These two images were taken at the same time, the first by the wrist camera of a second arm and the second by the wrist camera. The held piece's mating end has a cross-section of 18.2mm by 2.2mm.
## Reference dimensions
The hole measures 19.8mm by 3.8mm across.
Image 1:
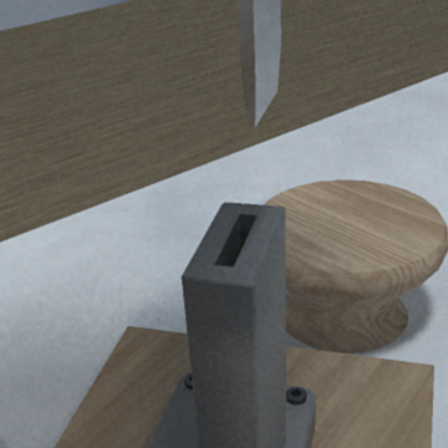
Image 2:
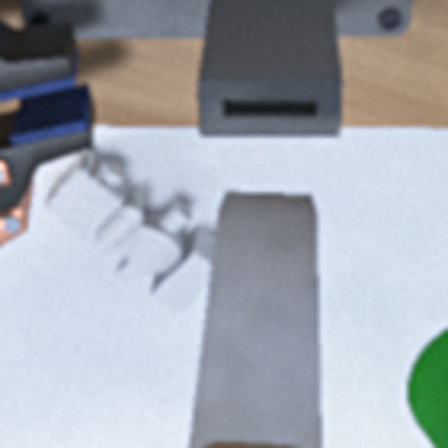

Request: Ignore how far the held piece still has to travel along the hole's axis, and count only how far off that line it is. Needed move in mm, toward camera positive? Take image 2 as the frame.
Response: 5.8 mm
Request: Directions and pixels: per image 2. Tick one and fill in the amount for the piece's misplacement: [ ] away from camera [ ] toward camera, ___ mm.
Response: Away from camera, 5.8 mm
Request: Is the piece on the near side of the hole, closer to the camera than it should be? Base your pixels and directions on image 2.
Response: No
